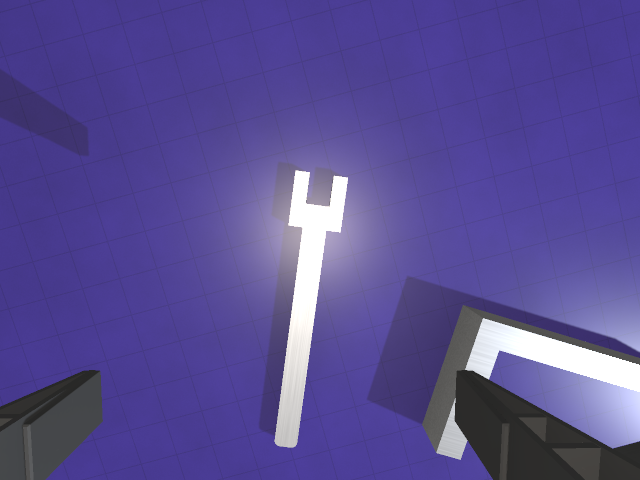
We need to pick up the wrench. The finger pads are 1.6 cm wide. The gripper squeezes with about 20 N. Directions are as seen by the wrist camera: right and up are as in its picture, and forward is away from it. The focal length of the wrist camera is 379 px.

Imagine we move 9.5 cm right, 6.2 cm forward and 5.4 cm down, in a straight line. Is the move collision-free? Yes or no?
Yes
